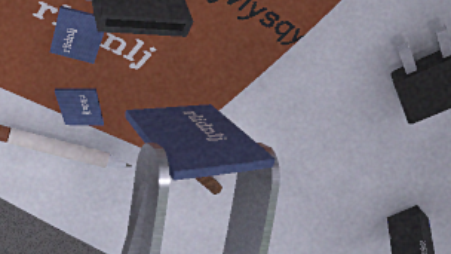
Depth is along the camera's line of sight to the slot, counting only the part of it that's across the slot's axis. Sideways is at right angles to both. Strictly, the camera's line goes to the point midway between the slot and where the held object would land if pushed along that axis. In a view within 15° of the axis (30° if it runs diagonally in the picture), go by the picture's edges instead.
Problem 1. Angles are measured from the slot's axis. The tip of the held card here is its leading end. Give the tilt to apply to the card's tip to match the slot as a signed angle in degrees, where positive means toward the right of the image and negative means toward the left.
+15.9°
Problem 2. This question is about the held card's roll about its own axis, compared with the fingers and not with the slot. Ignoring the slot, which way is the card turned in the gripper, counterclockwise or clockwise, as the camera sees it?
It's turned counterclockwise in the gripper.
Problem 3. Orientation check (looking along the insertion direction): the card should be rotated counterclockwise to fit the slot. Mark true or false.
False
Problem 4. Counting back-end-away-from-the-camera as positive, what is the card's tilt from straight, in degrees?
-27.4 degrees
